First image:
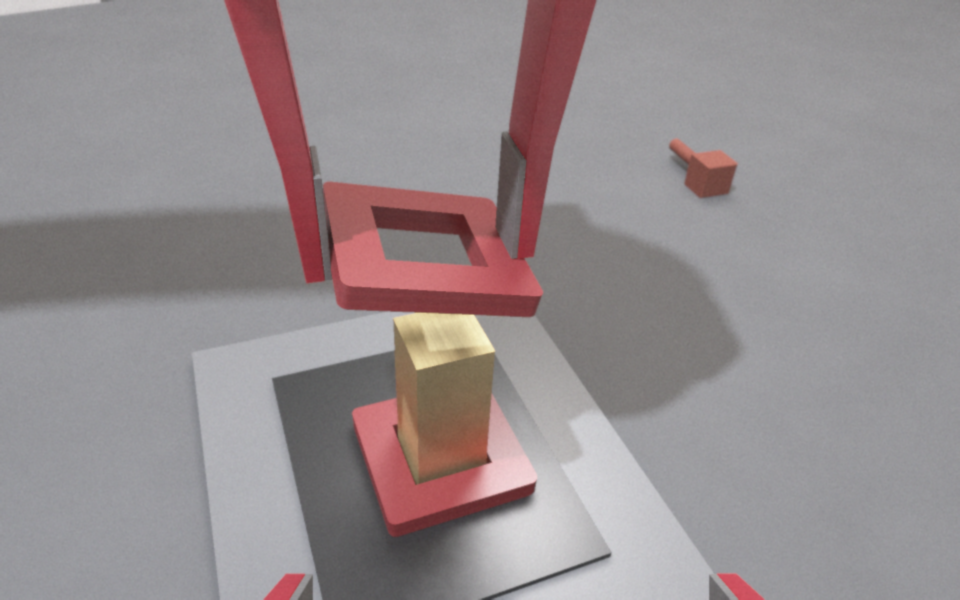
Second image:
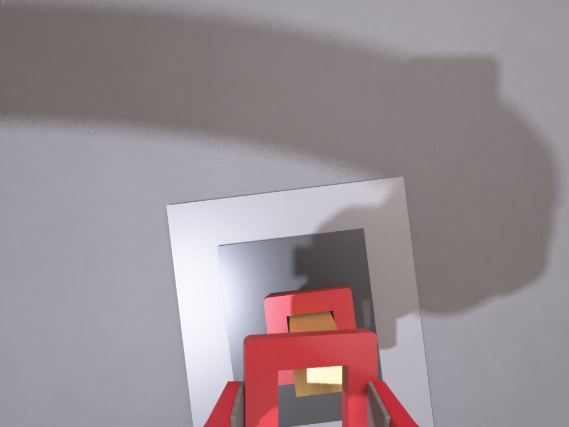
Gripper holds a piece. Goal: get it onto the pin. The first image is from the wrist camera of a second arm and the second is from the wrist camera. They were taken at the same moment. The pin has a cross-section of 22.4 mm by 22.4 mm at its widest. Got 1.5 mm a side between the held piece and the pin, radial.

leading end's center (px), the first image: [422, 257]
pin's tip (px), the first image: [442, 334]
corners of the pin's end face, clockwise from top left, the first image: [393, 318], [466, 302], [495, 351], [416, 369]
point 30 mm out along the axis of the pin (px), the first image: [444, 245]
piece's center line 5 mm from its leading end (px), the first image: [426, 240]
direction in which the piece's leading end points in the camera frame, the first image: [-0.24, 0.80, 0.54]
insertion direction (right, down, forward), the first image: [-0.04, 0.78, 0.62]
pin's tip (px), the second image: [319, 367]
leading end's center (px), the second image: [308, 397]
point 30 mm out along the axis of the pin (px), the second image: [325, 397]
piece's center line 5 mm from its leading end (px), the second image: [312, 403]
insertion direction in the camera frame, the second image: [0.00, 0.00, 1.00]
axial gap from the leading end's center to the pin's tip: 28 mm
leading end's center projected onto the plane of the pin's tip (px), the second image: [305, 369]
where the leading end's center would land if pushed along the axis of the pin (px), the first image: [423, 339]
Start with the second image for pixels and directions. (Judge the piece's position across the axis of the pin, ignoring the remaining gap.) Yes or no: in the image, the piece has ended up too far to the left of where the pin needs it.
Yes
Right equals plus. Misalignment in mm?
-6 mm
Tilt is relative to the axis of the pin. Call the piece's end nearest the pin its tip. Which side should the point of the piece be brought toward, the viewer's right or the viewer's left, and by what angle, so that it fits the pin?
The viewer's right, 12°
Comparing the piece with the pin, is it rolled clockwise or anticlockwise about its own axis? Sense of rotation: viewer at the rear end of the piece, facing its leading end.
clockwise
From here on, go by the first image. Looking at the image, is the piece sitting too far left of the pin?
Yes
